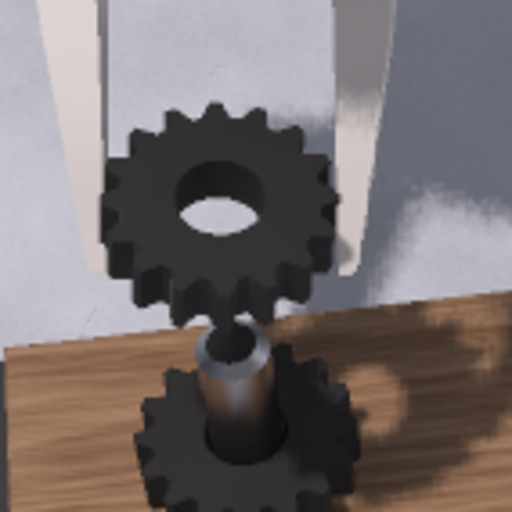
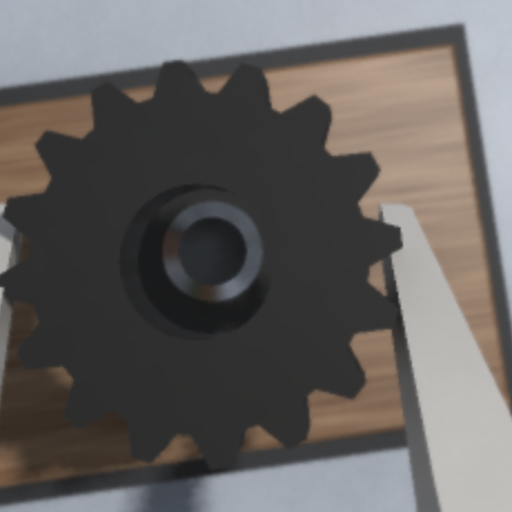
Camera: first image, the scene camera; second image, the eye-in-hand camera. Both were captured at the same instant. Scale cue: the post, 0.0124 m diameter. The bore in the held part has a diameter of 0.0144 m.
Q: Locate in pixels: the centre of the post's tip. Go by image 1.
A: (231, 343)
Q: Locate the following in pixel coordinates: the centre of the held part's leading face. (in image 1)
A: (218, 234)
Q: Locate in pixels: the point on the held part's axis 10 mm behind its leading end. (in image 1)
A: (219, 198)
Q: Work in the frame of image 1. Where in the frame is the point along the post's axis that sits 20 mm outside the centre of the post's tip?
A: (219, 274)
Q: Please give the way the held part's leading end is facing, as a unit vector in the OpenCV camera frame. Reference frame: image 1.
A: [-0.12, 0.62, 0.78]
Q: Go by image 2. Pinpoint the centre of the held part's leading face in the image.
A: (208, 261)
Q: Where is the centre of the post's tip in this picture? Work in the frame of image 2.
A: (212, 251)
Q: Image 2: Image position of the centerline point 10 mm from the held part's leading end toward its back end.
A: (196, 261)
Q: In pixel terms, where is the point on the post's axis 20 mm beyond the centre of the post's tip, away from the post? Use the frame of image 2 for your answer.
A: (214, 250)
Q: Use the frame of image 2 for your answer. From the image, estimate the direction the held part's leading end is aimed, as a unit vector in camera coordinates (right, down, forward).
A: [0.12, 0.07, 0.99]
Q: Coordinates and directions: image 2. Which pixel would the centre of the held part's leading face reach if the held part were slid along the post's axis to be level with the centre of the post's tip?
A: (207, 260)
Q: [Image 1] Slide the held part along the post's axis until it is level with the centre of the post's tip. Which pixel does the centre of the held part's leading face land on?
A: (235, 337)
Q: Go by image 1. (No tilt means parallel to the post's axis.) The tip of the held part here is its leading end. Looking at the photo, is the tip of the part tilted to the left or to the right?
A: To the left.
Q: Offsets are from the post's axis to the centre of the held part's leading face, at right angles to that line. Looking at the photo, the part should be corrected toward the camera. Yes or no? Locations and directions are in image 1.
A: Yes
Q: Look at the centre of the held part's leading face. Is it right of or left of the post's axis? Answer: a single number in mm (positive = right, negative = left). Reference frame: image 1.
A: 0.8
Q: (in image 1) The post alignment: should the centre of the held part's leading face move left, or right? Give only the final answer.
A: Left
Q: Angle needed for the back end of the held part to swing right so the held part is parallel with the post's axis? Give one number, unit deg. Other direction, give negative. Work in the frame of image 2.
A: 7
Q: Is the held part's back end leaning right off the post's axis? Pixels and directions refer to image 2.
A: No
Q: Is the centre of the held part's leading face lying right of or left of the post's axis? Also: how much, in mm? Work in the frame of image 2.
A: Left, 0.6 mm
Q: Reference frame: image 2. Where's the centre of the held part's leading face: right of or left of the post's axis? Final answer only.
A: Left
